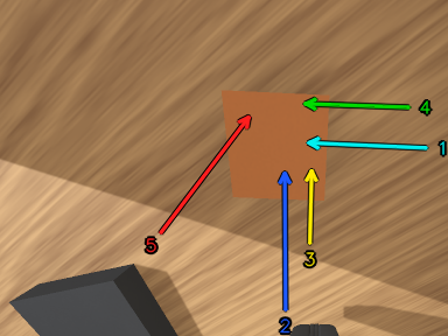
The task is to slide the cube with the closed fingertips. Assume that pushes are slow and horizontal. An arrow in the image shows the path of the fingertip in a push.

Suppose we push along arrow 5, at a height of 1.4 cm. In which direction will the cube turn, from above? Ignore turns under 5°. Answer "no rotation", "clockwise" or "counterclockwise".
clockwise

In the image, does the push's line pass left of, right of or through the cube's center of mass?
Left of it

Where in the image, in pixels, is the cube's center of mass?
(282, 144)

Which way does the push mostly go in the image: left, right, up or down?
up

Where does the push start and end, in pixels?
From (161, 232) to (248, 117)
